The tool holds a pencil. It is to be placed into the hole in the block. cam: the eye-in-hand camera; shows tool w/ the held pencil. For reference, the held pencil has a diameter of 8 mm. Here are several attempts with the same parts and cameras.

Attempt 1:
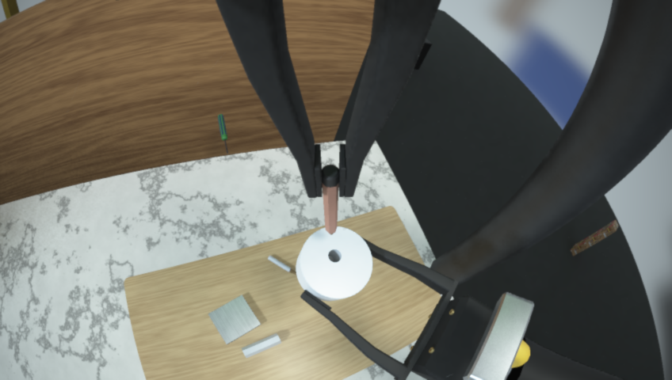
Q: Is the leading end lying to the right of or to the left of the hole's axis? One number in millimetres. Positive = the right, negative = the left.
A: -4.8

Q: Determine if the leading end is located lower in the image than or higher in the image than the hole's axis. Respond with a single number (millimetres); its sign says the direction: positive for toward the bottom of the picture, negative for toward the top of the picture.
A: -13.2

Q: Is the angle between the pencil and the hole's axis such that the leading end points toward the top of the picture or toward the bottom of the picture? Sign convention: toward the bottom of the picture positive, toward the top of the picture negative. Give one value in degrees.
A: 1

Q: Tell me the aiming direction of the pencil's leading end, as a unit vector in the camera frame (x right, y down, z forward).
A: [-0.01, 0.45, 0.89]

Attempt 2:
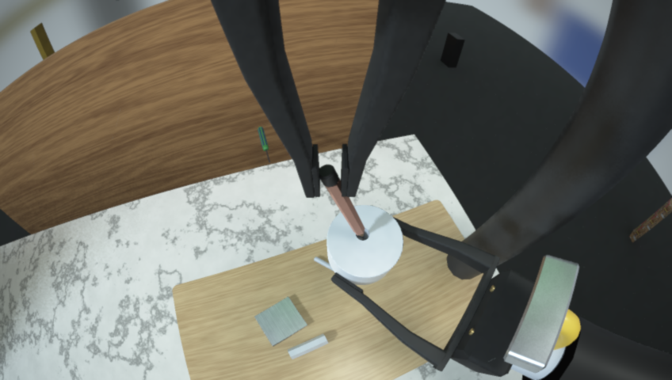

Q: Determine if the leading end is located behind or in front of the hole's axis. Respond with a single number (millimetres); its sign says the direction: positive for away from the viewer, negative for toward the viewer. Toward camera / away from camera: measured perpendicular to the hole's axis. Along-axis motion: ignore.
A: -2.3

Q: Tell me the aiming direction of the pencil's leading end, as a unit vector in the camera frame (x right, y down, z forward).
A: [0.27, 0.46, 0.84]

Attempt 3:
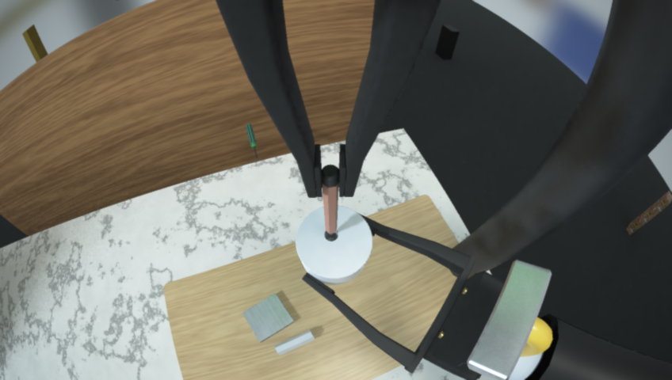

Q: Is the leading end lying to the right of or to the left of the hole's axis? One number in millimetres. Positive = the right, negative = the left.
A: 0.0

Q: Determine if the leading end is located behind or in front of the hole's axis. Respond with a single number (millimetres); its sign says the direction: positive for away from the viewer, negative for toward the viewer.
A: 0.0

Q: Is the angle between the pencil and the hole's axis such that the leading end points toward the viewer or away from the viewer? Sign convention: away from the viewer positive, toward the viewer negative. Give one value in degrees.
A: 0

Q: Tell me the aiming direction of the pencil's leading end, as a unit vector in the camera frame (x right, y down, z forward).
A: [-0.01, 0.45, 0.89]

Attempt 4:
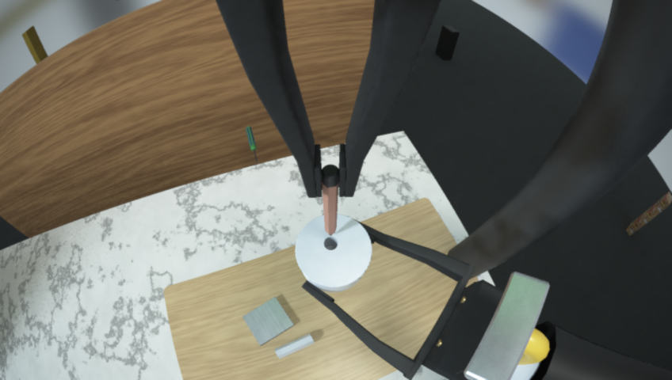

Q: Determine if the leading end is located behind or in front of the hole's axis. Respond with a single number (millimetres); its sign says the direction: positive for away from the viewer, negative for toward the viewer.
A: 5.2

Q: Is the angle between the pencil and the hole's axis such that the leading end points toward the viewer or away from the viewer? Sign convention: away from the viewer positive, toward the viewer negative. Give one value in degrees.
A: 0

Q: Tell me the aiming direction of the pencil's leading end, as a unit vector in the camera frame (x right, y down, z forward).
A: [-0.02, 0.46, 0.89]

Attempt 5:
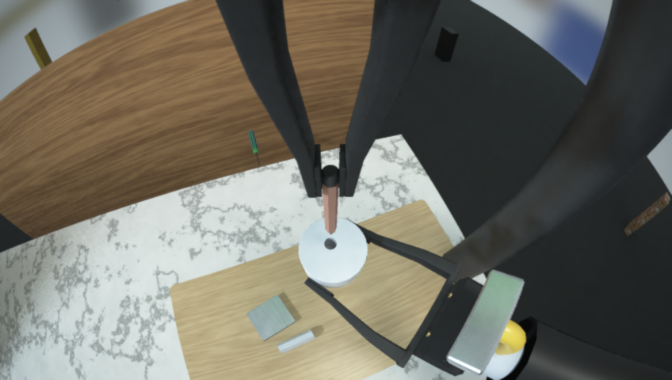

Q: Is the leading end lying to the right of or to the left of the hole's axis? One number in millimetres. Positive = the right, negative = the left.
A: 0.6

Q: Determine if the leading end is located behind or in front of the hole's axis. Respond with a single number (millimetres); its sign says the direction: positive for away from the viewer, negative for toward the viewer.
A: 0.0

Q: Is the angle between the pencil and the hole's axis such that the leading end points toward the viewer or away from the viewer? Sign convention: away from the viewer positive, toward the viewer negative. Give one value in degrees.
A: 0

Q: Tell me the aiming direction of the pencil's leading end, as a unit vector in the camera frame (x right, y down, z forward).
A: [-0.01, 0.45, 0.89]

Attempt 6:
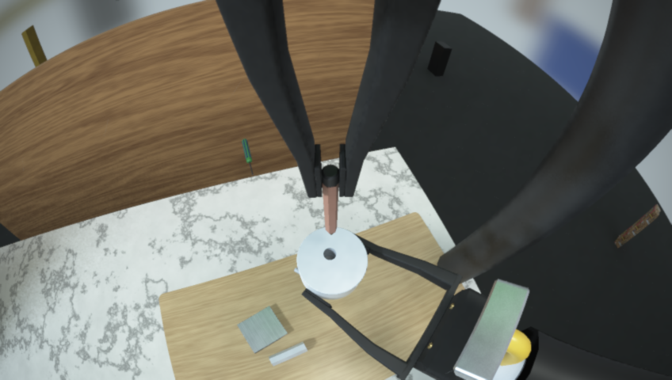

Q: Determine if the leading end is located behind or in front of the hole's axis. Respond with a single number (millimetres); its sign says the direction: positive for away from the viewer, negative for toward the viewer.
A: 8.0

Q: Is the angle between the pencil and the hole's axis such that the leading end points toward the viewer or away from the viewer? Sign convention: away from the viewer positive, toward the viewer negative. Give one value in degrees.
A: 3

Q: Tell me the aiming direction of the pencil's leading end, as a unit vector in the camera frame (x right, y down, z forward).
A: [-0.01, 0.45, 0.89]

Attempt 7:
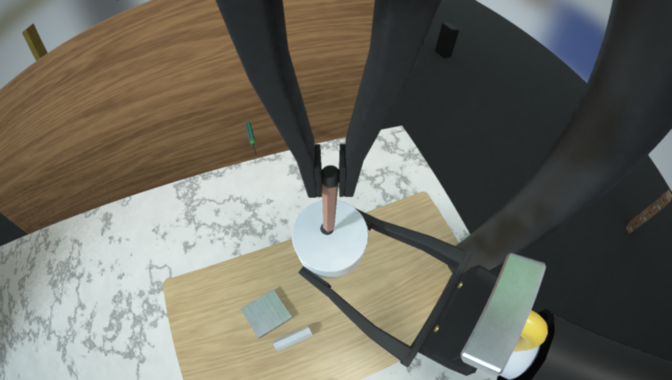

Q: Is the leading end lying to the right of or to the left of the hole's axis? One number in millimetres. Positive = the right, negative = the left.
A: 1.0

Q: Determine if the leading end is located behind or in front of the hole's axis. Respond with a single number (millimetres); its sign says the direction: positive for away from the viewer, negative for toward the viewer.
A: -2.8

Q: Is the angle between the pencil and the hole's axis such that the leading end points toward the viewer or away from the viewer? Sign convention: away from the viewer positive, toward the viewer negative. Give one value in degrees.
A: 1

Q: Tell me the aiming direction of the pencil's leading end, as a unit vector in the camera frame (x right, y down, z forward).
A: [-0.03, 0.43, 0.90]

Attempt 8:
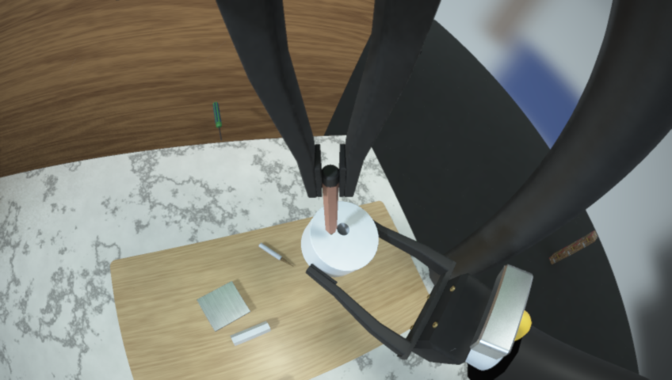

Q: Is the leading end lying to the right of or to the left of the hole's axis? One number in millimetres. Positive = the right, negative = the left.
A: -10.9

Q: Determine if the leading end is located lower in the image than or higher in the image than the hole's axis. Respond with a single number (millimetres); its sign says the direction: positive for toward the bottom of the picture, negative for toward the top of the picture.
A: 7.0

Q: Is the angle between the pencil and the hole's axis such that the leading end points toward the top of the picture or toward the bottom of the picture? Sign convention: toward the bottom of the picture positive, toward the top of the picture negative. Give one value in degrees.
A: 1

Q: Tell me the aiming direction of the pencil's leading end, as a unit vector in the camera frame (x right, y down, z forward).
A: [-0.01, 0.45, 0.89]
